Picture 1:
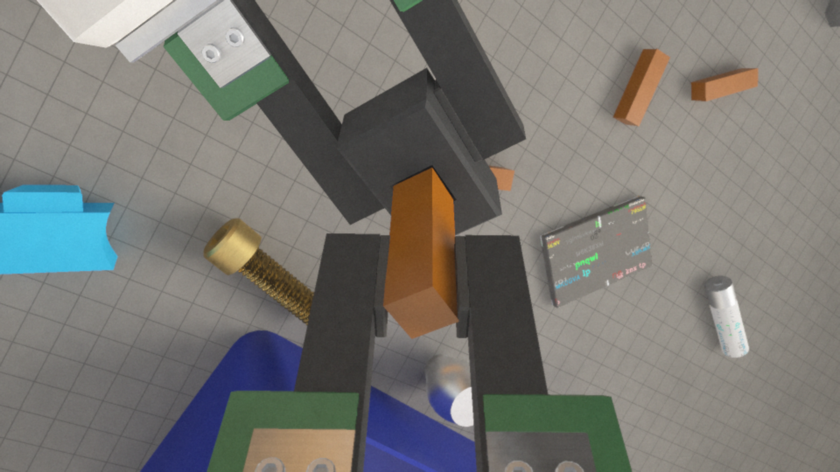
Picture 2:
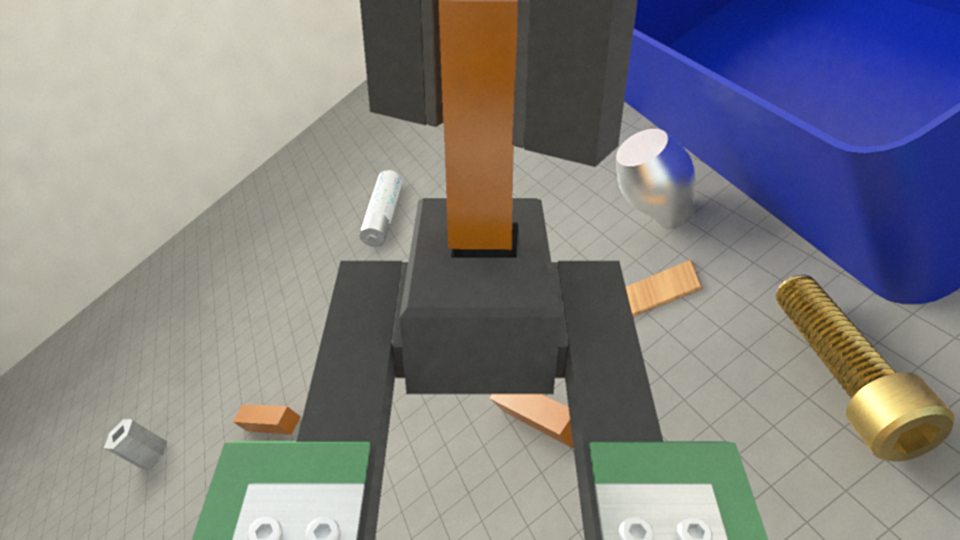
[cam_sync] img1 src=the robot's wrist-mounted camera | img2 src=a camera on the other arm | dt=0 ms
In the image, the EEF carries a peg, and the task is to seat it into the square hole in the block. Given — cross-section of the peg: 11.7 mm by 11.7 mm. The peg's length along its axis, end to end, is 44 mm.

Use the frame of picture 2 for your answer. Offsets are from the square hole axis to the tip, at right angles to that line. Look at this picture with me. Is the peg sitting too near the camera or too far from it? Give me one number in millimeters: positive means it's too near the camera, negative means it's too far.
+1.7 mm
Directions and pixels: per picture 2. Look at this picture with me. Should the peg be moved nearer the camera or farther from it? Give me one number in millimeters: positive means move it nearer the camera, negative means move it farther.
-1.7 mm
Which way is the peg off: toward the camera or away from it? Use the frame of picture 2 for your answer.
Toward the camera, 1.7 mm.
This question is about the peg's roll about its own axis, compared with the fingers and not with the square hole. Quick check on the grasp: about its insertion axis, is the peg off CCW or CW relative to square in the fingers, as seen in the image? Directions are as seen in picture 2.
CCW
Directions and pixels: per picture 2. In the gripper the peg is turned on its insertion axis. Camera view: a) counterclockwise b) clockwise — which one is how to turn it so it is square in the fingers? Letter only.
b
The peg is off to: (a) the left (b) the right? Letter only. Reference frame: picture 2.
a
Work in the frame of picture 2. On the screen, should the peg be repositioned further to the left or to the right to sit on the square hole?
It should be repositioned further to the right.
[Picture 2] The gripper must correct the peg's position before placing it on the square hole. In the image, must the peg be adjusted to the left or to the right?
To the right
